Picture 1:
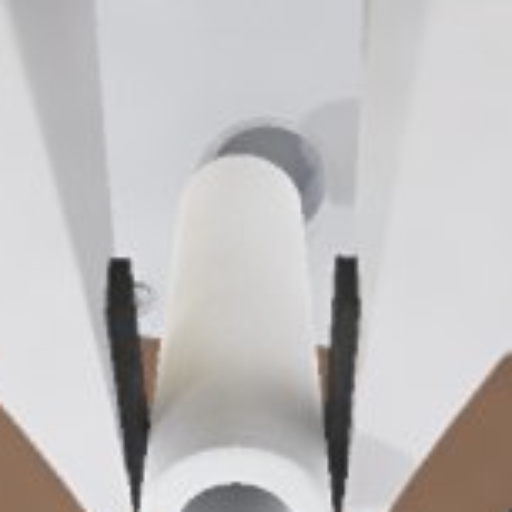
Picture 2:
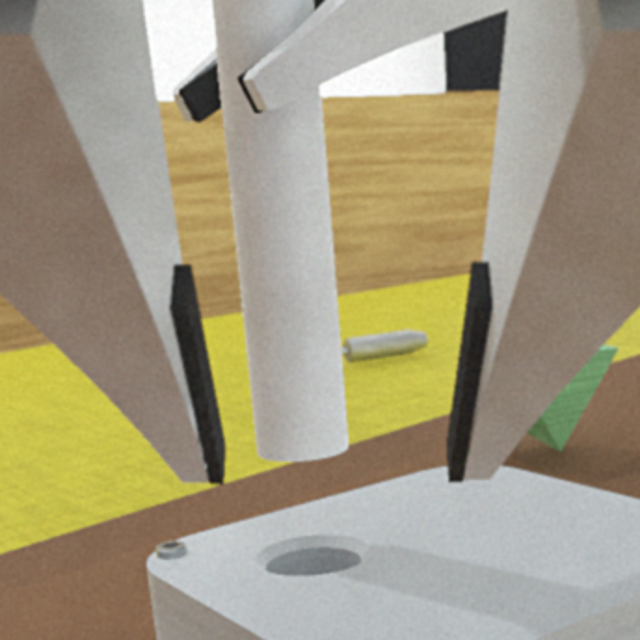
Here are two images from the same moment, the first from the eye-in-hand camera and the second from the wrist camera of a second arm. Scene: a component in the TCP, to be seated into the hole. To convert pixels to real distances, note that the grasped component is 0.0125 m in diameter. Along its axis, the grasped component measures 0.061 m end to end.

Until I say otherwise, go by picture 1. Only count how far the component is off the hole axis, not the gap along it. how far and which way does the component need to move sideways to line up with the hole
3 mm right
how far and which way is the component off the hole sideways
3 mm left
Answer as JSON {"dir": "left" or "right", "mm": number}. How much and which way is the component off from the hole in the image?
{"dir": "left", "mm": 3}
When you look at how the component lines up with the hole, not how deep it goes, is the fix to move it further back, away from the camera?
Yes
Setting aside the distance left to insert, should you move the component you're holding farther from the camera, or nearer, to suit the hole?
Farther
